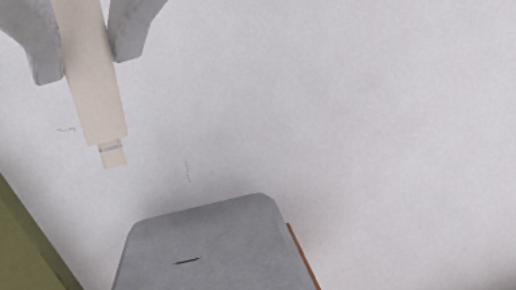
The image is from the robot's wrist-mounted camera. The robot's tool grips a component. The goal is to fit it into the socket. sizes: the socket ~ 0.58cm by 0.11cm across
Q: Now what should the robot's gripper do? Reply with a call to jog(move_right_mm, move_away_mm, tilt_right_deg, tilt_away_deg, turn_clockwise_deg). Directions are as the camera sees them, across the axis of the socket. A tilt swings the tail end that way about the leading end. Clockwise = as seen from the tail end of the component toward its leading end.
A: jog(8.7, -8.5, -1, -3, -1)
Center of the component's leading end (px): (115, 166)
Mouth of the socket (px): (186, 261)
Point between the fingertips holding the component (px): (84, 58)
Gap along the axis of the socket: 19.8 mm
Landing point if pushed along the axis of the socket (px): (140, 259)
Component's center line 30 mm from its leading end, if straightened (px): (71, 8)
